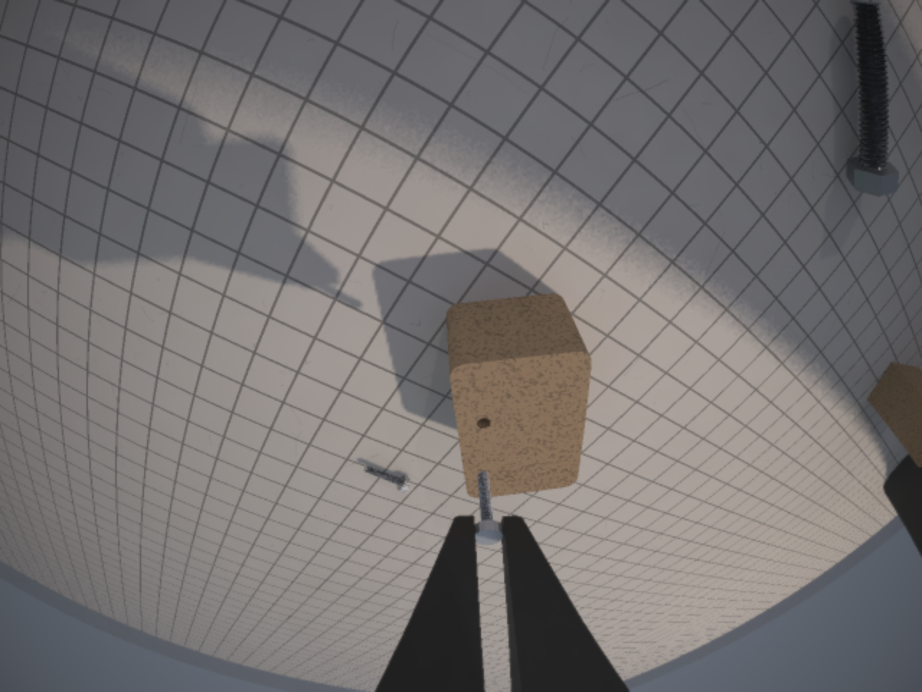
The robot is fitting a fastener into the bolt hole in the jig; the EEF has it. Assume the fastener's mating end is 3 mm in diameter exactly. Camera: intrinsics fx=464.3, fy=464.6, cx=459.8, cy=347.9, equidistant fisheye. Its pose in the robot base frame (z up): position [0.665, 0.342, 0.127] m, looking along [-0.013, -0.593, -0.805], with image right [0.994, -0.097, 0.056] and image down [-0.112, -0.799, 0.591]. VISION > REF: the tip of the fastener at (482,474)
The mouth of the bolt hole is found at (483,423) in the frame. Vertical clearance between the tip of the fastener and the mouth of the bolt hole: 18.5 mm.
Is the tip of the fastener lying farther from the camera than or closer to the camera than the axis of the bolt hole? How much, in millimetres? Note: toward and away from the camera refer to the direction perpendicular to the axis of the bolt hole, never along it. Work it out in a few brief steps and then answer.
Tip at (482,474), bolt hole at (483,423)
Gap along the axis ≈ 18.5 mm
Pushed straight in, it lands at (477,425)
Its miss has a component of 1.8 px farther from the camera
Scale that way ≈ 2.34 px/mm
Offset = 1.8 / 2.34 = 0.8 mm
So: farther, 0.8 mm
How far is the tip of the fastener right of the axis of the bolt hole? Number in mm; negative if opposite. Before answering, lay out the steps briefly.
Tip at (482,474), bolt hole at (483,423)
Gap along the axis ≈ 18.5 mm
Pushed straight in, it lands at (477,425)
Its miss has a component of 6.6 px left
Scale that way ≈ 3.38 px/mm
Offset = 6.6 / 3.38 = 2.0 mm
So: -2.0
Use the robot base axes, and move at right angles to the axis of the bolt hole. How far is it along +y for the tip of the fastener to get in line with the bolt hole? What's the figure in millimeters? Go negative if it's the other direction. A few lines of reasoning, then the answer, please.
Move right ≈ 2.0 mm, along [1.00, 0.02, 0.00]
Move farther from the camera ≈ -0.8 mm, along [0.02, -1.00, 0.00]
y: 2.0 × 0.02 + -0.8 × -1.0 = 0.8 mm
So: 0.8
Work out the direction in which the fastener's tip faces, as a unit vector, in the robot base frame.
[0.02, -0.06, -1.00]
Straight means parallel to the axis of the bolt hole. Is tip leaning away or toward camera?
away
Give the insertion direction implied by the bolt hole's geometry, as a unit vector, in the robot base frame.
[0.00, 0.00, -1.00]
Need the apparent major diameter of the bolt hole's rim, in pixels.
14 px
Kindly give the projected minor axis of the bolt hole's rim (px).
10 px
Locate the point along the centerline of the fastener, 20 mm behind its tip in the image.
(488,535)
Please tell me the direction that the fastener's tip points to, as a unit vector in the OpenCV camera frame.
[-0.03, -0.54, 0.84]
